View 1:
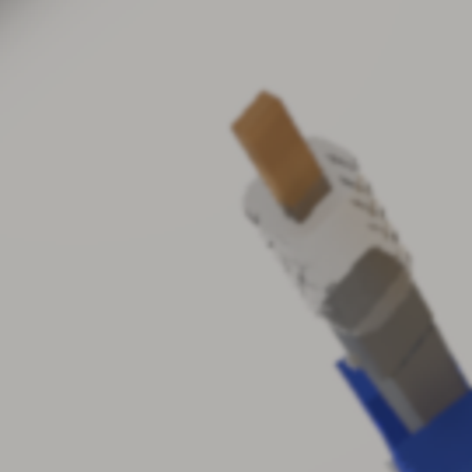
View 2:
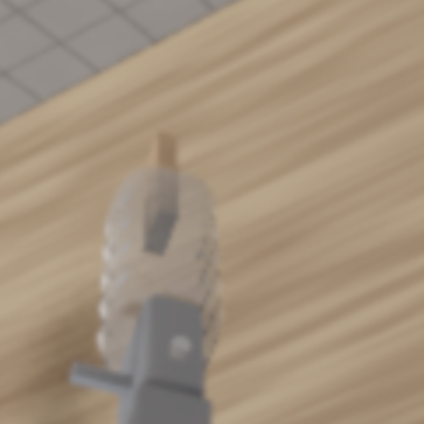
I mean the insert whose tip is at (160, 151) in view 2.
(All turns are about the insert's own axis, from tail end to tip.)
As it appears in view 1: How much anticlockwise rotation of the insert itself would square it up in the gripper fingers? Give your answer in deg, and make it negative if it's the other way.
-17
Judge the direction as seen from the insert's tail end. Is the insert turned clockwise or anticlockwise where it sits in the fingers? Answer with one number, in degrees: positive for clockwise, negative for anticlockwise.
17
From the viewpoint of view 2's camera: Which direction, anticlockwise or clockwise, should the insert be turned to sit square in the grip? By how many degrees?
anticlockwise, 17°
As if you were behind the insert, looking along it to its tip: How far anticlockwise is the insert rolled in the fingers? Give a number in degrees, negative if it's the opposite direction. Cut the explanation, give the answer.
-17
